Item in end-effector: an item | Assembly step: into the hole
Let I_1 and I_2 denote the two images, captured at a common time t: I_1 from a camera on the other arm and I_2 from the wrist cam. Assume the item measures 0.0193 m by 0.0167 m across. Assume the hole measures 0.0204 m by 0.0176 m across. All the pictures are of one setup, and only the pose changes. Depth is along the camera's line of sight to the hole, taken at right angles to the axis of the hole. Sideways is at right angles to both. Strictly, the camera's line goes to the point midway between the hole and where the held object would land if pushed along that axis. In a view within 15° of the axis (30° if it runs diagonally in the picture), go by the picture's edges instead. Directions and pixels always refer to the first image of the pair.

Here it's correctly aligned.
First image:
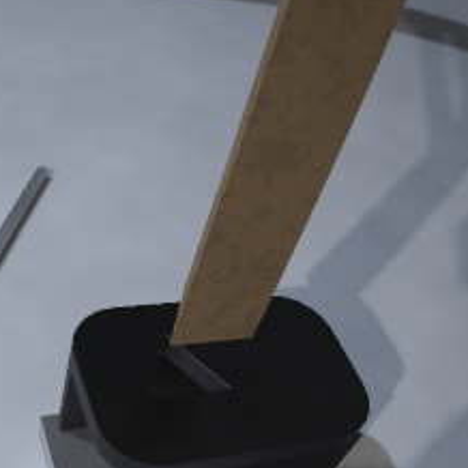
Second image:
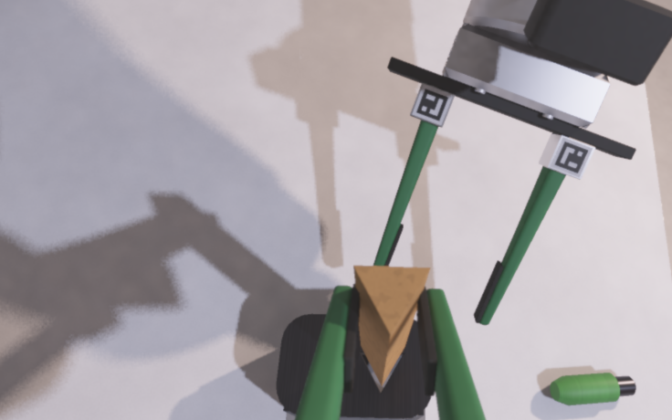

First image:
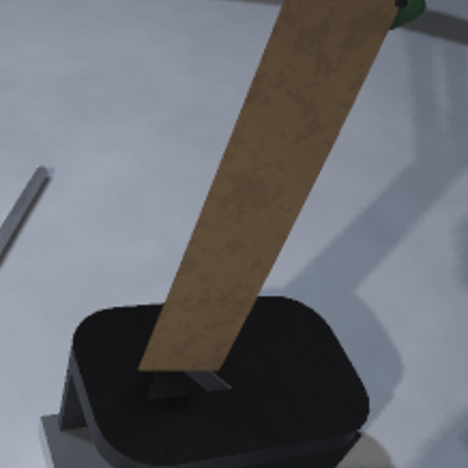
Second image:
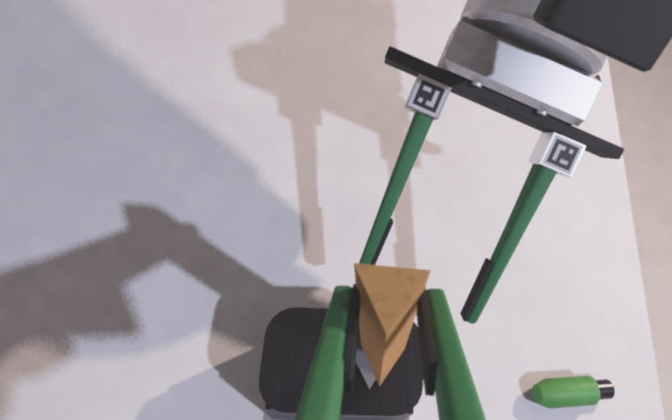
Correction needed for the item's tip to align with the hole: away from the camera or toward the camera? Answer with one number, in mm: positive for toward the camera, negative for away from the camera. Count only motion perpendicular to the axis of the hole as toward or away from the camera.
-2.0
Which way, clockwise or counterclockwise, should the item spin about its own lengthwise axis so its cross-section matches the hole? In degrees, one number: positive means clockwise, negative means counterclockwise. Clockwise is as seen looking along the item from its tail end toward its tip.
-4
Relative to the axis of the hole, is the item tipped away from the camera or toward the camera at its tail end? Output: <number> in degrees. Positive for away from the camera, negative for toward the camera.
5
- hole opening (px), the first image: (182, 373)

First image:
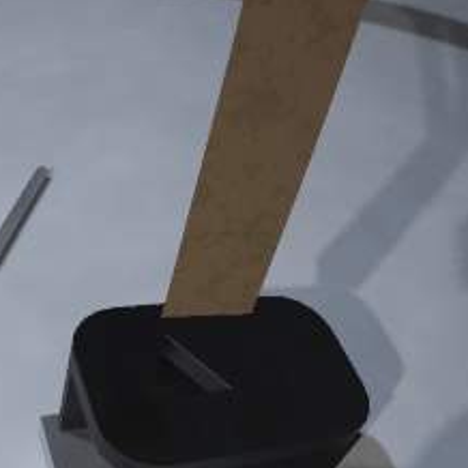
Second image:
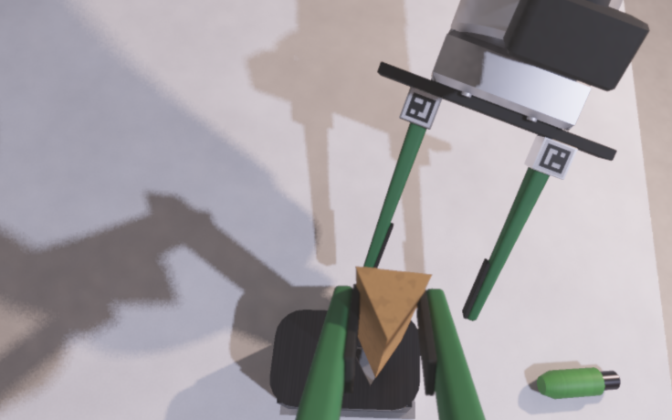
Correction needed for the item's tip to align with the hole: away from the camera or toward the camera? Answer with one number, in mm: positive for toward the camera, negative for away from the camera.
-1.2
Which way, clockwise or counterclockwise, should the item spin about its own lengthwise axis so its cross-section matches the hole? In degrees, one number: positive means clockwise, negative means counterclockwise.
-4
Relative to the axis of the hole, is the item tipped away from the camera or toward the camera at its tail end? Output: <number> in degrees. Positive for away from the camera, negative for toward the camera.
1
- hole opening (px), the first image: (182, 373)

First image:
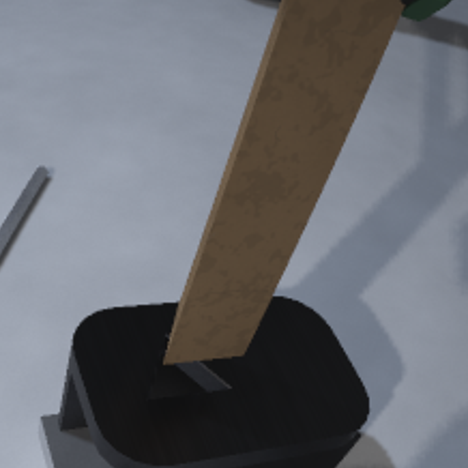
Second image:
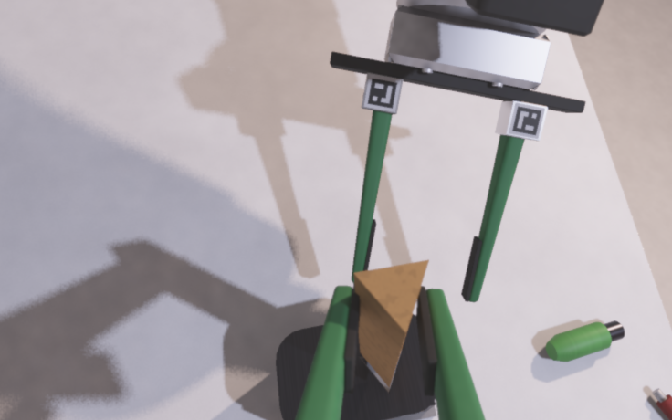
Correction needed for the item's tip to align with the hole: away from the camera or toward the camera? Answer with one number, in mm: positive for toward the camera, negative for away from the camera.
0.1
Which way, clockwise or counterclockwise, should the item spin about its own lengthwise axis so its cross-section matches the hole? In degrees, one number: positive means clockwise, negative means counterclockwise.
0
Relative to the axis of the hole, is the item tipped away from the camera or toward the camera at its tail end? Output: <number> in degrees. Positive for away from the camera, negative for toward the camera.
0
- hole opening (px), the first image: (182, 373)

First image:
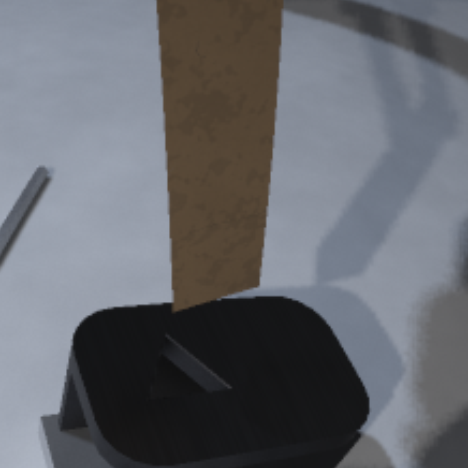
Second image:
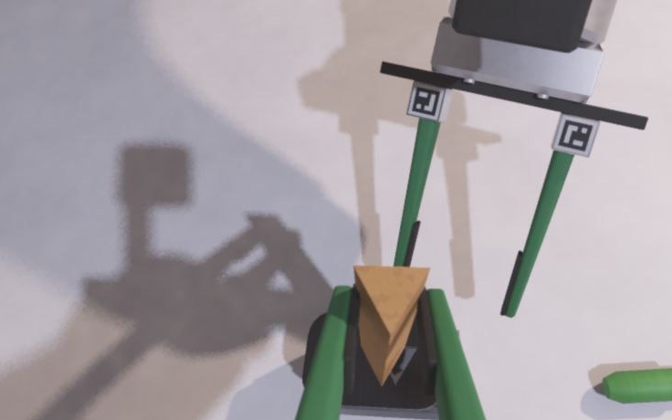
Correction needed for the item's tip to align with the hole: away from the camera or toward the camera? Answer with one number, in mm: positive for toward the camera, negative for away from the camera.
4.5
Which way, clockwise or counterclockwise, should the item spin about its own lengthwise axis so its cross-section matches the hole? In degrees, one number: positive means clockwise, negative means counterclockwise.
2
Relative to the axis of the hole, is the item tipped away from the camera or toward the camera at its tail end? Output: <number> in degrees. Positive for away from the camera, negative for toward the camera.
-9
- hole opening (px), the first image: (182, 373)
